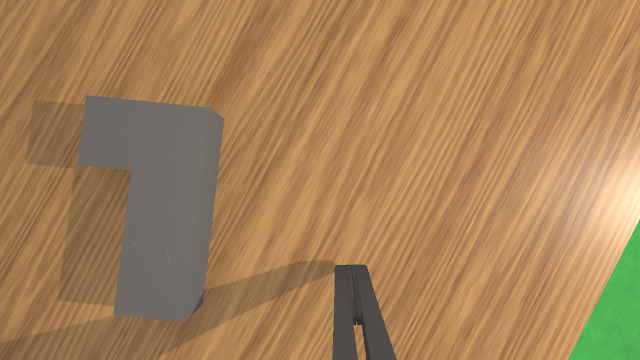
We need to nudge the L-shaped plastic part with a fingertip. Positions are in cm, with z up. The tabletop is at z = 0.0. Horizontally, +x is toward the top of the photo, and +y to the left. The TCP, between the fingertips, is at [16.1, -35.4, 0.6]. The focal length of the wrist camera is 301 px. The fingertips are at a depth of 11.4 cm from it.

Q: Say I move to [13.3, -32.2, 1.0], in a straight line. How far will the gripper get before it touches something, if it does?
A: All the way

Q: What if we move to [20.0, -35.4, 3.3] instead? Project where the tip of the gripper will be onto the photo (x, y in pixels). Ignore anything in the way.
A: [358, 158]

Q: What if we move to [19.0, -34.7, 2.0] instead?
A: [332, 194]
